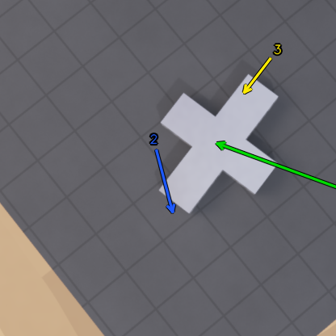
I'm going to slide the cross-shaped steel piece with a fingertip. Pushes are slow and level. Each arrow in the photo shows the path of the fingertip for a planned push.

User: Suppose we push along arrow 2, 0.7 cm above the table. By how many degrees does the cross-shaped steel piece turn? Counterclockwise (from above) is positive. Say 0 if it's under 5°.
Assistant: 17
